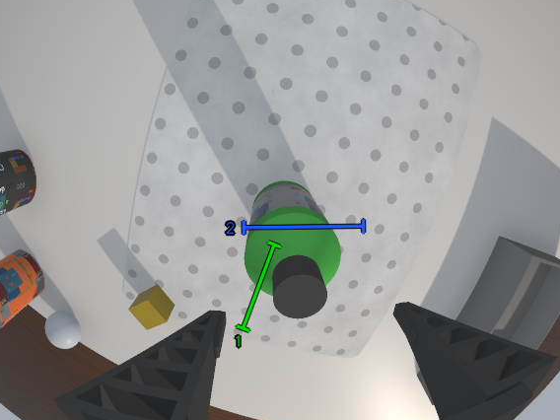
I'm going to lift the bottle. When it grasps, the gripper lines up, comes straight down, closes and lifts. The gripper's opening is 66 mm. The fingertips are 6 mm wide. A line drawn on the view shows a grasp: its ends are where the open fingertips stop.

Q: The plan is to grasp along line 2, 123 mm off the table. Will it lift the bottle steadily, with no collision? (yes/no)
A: no
